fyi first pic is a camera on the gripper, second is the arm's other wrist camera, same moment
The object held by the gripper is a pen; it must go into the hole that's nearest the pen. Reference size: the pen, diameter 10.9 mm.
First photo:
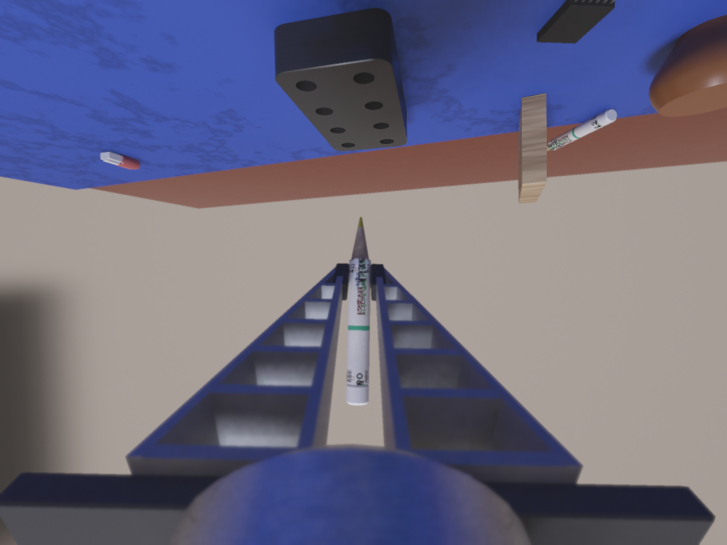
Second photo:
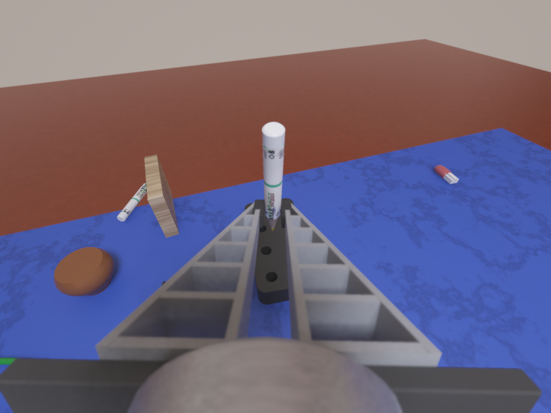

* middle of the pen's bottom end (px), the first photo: (360,217)
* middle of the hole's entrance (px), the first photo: (363,78)
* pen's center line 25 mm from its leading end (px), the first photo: (360,264)
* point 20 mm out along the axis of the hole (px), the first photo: (364,116)
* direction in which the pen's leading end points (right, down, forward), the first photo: [0.02, -0.99, 0.14]
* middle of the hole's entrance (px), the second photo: (271,276)
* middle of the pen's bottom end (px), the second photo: (272,230)
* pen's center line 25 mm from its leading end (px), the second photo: (272,211)
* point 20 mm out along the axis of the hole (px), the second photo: (270,265)
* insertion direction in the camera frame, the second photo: [0.03, 0.73, 0.69]
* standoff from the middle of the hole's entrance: 0.0734 m
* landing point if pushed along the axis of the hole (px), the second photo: (274,281)
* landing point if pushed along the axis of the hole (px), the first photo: (358,73)
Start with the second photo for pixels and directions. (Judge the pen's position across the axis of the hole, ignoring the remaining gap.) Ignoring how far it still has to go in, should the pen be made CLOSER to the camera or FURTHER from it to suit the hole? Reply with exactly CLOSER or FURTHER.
FURTHER
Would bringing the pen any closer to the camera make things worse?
Yes
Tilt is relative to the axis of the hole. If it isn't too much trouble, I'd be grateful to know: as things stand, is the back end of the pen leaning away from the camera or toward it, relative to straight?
Toward
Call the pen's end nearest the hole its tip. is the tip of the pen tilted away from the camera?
yes
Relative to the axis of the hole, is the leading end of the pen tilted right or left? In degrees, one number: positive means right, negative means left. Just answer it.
-2
